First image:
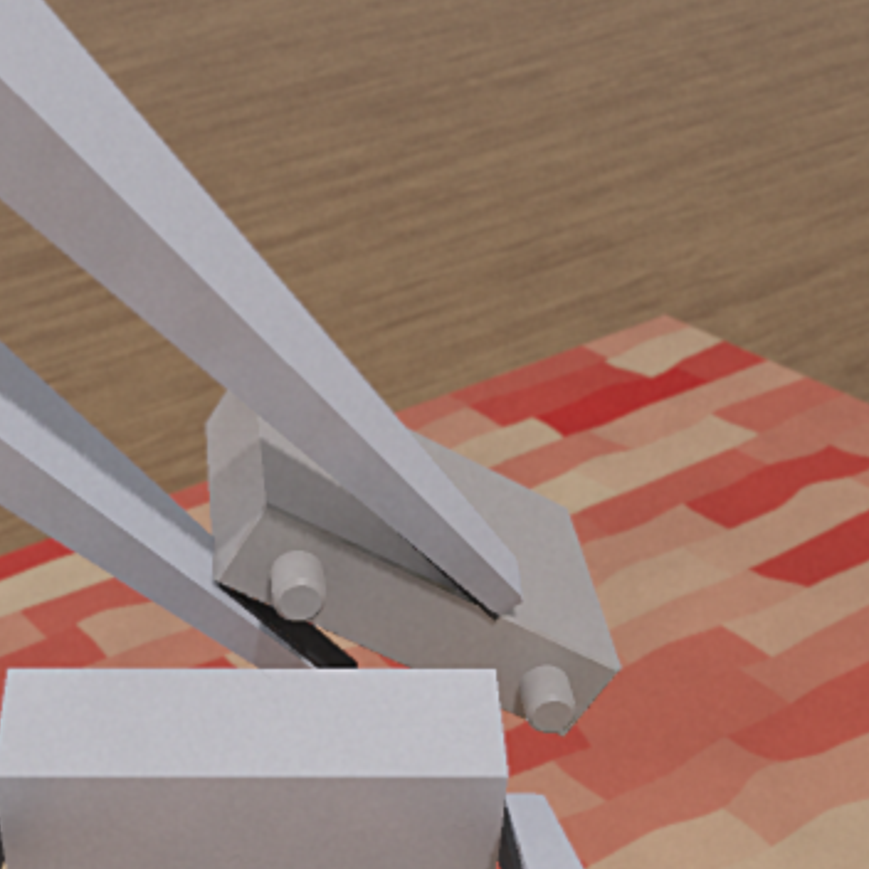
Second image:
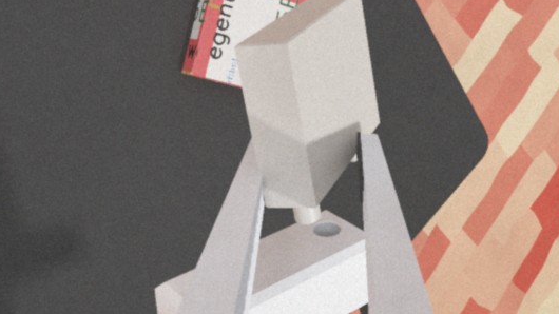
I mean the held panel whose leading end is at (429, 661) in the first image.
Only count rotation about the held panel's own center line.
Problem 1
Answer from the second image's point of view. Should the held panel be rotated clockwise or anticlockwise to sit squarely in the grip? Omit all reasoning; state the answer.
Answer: anticlockwise
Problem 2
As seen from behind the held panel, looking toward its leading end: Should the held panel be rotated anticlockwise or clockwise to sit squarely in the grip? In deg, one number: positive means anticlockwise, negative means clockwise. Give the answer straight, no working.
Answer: 19
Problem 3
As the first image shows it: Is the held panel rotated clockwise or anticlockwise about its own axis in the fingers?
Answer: anticlockwise
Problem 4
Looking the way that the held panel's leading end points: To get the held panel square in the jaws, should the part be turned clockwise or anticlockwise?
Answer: anticlockwise
